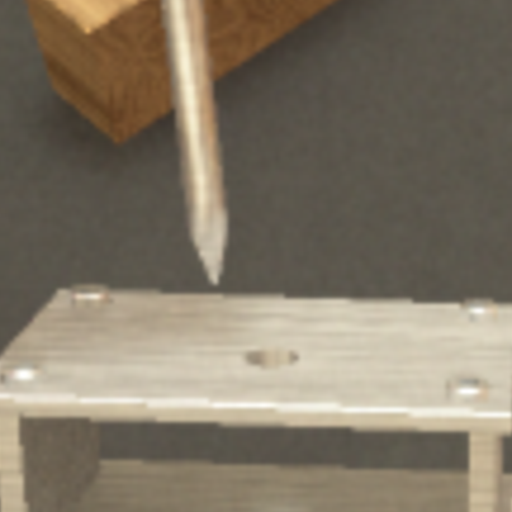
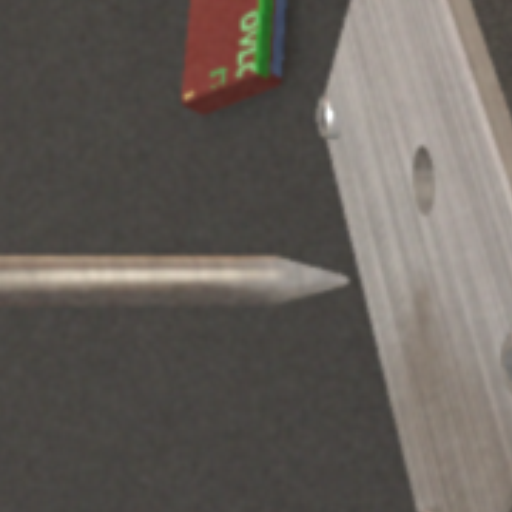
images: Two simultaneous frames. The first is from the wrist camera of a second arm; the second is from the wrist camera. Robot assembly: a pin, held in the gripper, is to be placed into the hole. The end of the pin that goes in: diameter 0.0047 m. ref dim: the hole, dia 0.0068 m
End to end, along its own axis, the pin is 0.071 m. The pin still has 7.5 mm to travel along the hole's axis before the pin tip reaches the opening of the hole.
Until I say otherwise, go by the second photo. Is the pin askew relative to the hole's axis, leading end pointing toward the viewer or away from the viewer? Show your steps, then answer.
If it were straight, the pin would be seen about 75° from end-on
It's seen about 70° from end-on
Its tail end leans 75 - 70 = 5° toward the viewer, so its leading end points away from the viewer
So: away

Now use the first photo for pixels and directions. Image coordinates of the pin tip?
(214,282)

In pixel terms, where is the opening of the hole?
(271,357)

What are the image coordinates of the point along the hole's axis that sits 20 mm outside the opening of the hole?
(267,195)

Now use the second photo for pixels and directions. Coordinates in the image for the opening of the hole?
(423,180)

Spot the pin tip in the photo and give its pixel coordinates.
(346,280)

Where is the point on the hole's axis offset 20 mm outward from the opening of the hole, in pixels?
(209,181)

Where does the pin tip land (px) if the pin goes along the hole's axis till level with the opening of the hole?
(428,280)

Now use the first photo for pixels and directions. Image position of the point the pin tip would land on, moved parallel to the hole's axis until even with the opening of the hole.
(216,340)

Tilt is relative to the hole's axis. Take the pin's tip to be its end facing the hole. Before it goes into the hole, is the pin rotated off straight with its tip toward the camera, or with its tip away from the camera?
It's rotated with its tip away from the camera.

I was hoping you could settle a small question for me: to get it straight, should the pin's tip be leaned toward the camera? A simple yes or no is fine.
Yes
